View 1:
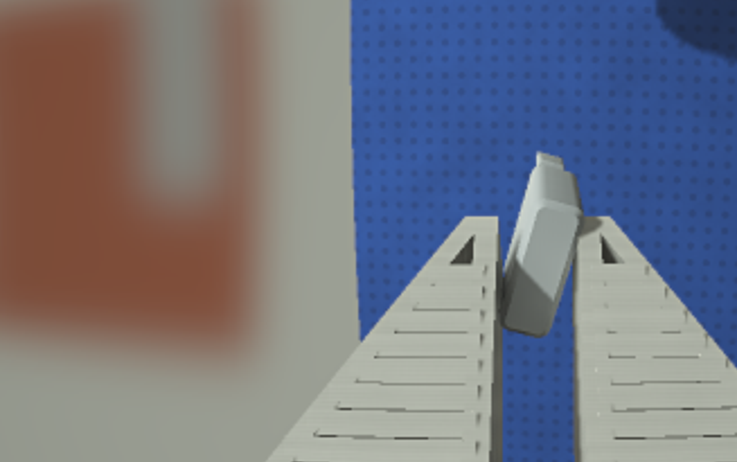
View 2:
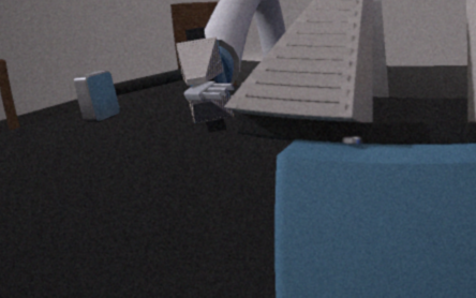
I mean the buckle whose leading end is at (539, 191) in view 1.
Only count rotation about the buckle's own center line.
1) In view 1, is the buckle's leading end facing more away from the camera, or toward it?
away
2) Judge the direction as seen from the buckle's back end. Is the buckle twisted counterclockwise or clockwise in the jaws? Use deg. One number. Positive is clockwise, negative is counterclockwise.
16
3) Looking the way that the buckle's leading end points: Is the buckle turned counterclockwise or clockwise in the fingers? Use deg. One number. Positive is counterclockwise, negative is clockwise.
-16
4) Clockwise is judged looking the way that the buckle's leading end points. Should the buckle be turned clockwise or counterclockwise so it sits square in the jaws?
counterclockwise
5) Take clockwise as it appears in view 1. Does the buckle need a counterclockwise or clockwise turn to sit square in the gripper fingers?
counterclockwise
